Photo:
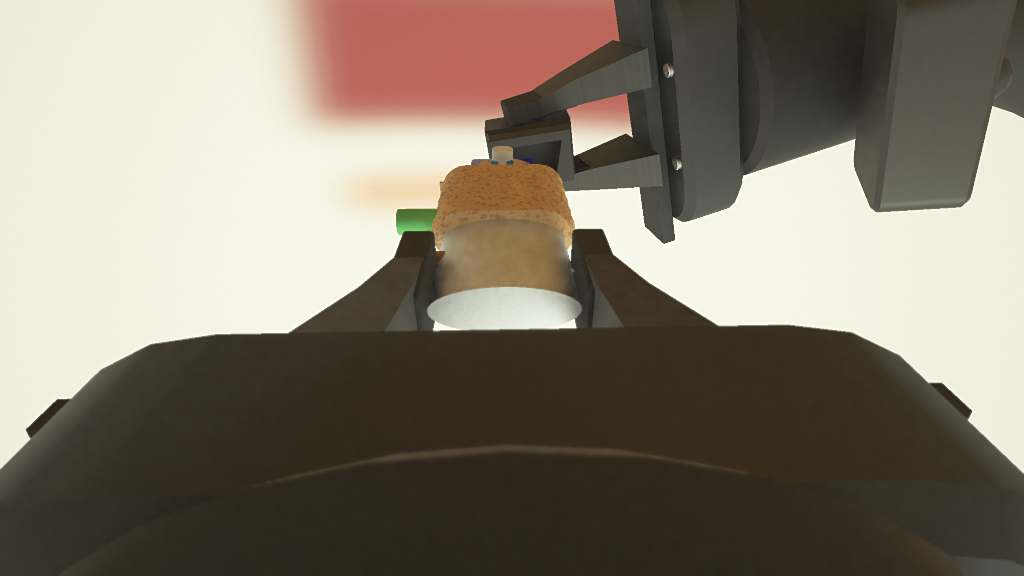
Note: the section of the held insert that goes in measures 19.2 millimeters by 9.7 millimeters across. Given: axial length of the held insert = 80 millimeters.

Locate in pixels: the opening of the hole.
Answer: [532, 161]

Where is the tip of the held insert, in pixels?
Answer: [502, 170]

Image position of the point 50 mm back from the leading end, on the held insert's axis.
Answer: [503, 239]

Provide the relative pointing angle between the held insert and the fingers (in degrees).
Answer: 0.0°

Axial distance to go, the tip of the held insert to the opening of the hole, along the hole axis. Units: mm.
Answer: 18 mm

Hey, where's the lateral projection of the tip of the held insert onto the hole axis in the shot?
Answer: [535, 178]

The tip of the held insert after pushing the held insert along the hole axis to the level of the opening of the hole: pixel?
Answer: [502, 153]

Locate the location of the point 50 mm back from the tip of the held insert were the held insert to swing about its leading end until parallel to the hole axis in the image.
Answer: [504, 239]

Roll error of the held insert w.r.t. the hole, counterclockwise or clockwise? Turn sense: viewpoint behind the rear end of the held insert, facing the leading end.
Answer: Clockwise

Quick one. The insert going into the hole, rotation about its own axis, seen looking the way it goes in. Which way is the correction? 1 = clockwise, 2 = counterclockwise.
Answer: 2

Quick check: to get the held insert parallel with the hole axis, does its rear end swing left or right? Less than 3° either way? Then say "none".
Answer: none

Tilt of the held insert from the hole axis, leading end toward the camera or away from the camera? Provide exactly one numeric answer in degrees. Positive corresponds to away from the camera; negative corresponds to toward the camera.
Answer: -0.1

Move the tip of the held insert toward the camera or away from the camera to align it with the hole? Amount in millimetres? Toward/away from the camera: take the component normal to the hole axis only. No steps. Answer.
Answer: Away, 4 mm

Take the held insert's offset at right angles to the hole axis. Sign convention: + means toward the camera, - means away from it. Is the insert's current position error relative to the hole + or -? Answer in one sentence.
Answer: The error is +.

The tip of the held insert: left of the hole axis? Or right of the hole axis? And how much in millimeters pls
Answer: Left, 10 mm

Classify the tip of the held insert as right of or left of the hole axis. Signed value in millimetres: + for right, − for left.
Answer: -10
